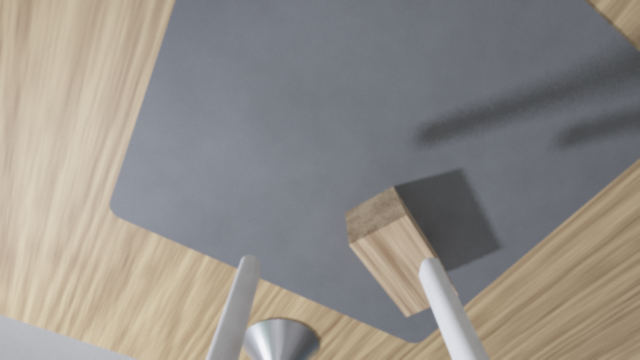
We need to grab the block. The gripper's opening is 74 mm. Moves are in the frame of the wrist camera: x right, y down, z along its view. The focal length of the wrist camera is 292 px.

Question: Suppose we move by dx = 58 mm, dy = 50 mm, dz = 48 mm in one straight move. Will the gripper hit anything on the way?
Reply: No.

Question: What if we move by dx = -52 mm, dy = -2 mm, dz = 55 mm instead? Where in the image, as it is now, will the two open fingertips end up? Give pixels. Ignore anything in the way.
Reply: (199, 237) and (312, 238)

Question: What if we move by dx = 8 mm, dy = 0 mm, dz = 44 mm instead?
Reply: (288, 243) and (407, 245)

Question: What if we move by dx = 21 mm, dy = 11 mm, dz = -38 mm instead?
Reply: (300, 329) and (519, 332)

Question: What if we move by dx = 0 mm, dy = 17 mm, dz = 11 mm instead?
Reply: (265, 292) and (411, 294)

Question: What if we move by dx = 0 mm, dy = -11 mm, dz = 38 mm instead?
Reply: (273, 228) and (397, 229)

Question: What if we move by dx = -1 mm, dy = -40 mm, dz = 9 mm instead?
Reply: (262, 179) and (410, 181)

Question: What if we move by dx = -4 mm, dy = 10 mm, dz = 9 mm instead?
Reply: (256, 279) and (404, 281)

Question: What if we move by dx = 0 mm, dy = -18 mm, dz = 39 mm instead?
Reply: (273, 215) and (397, 217)
